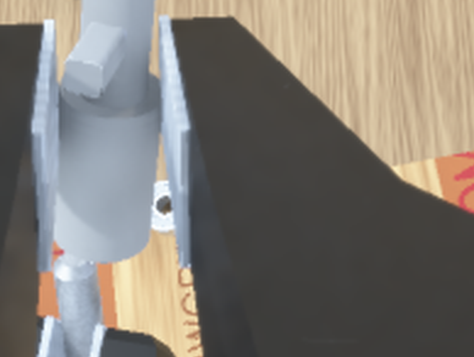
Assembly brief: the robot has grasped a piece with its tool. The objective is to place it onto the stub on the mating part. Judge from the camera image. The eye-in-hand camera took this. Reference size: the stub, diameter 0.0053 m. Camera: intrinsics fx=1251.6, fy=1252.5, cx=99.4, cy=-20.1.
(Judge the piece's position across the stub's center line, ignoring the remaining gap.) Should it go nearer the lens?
No
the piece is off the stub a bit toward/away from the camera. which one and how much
toward, 4.5 mm
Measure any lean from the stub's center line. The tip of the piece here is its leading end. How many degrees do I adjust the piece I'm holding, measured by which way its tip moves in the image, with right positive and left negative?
9°
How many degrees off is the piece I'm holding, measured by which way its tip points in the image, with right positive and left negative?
-9°
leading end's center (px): [100, 232]
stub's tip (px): [73, 258]
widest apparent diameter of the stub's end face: 26 px
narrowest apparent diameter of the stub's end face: 17 px
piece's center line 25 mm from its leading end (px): [115, 41]
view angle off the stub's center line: 49°
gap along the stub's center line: 7.3 mm
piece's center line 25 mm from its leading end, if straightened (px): [77, 45]
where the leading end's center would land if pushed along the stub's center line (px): [106, 280]
